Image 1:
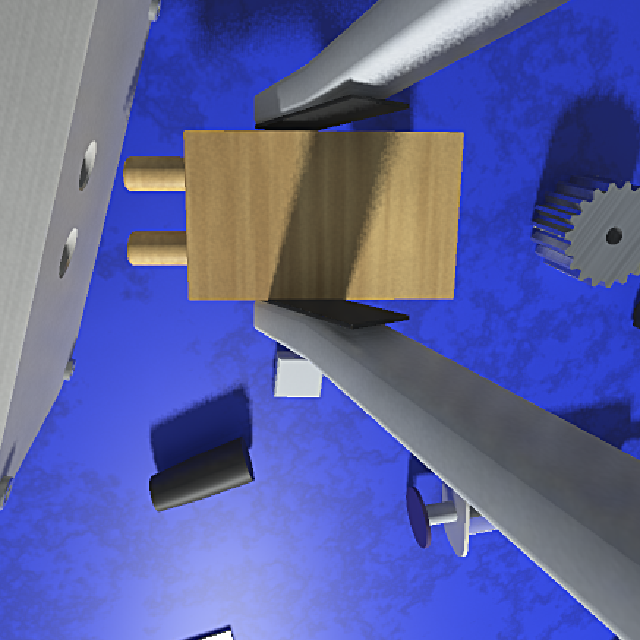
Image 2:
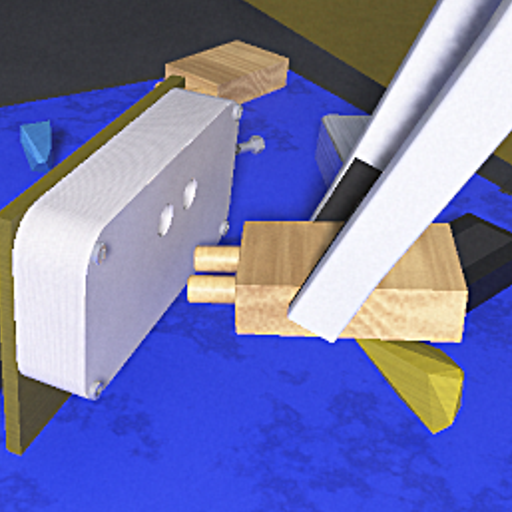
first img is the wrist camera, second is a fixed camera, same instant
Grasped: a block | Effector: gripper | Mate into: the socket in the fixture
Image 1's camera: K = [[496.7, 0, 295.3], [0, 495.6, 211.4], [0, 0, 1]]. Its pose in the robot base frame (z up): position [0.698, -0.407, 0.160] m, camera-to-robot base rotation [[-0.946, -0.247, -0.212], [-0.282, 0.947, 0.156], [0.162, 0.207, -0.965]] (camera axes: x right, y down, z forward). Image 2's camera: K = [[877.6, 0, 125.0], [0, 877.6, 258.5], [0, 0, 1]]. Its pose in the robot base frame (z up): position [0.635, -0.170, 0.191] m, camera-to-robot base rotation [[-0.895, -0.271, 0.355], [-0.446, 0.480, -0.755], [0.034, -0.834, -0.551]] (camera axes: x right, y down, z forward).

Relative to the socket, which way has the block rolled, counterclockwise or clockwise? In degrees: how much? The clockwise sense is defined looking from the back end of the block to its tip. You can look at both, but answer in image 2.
Clockwise, 1 degree
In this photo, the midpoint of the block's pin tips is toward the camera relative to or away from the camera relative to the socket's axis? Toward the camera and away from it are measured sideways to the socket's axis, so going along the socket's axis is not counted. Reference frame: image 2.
Away
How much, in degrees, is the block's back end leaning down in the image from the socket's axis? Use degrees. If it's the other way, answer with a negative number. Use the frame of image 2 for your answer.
-15
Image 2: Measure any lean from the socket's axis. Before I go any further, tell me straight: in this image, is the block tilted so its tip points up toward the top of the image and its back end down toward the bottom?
No
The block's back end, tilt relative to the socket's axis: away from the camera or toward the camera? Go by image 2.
Away
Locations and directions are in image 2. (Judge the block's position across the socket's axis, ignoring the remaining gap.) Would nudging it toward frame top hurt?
No
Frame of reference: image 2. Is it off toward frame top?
No
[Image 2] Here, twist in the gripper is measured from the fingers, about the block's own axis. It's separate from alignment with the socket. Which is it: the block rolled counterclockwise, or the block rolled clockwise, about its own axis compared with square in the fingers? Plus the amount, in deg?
Counterclockwise, 10 degrees
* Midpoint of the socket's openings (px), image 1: (77, 210)
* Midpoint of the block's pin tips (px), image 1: (129, 211)
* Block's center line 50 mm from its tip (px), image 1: (341, 211)
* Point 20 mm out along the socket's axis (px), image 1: (181, 234)
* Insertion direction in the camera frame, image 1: [-0.95, -0.25, -0.21]
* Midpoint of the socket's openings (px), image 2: (177, 206)
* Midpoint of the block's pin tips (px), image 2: (191, 273)
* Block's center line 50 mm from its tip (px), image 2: (362, 277)
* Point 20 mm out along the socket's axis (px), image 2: (241, 224)
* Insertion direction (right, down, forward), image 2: [-0.89, -0.27, 0.36]
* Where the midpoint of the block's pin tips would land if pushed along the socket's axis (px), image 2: (169, 266)
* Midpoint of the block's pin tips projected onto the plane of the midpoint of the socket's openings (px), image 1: (97, 203)
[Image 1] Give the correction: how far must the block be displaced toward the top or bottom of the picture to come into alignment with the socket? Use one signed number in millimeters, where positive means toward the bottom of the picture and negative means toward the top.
+2.3 mm
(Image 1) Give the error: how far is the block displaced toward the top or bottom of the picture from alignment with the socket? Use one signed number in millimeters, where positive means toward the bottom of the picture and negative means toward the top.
-2.3 mm
